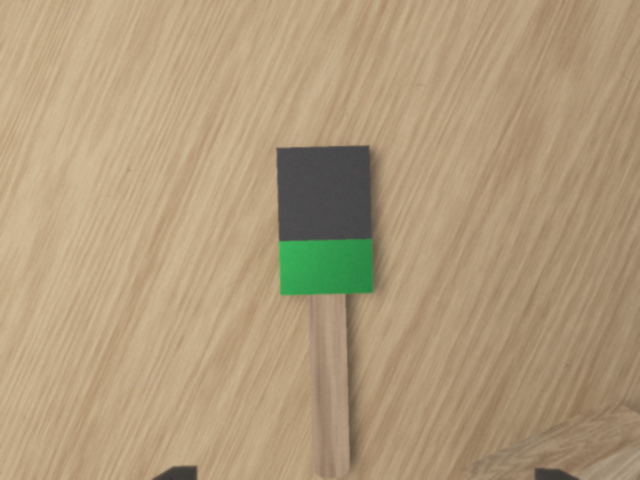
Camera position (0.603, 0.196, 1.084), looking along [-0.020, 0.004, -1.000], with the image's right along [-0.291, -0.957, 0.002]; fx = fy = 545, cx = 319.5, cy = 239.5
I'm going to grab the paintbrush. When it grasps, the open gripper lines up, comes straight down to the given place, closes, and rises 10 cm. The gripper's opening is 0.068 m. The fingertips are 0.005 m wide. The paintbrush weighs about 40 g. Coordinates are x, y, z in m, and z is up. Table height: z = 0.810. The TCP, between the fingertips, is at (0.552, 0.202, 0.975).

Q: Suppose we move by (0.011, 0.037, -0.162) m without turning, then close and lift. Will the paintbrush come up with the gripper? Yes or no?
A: No

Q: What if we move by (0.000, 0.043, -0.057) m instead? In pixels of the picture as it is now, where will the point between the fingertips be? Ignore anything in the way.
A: (217, 434)
